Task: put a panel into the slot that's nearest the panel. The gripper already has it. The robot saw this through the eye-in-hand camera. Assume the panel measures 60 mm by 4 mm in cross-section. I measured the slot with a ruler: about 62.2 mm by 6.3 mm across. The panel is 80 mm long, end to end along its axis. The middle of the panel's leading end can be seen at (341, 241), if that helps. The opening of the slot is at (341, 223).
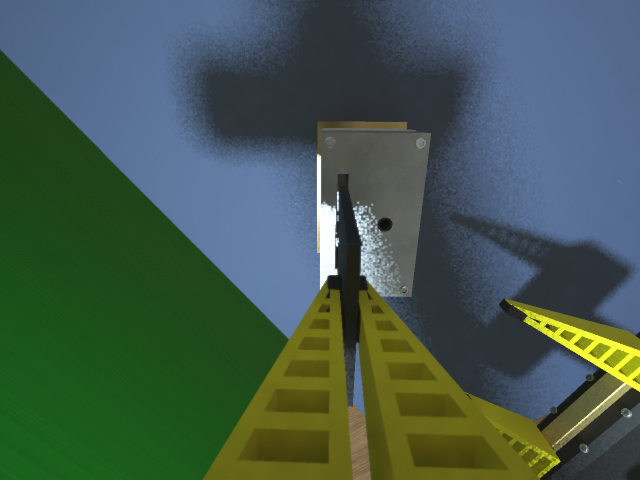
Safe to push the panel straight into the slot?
Yes. It's lined up and straight, so slide it straight in.
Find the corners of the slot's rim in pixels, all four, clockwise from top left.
(337, 173), (348, 173), (344, 268), (335, 268)
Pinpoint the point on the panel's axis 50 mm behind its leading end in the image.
(346, 286)
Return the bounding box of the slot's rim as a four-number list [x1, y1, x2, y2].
[335, 173, 348, 268]
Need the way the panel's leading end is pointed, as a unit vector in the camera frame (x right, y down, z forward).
[0.03, -0.35, 0.93]
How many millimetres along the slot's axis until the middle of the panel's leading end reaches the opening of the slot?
28.9 mm
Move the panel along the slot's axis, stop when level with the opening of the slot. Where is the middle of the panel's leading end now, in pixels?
(340, 224)
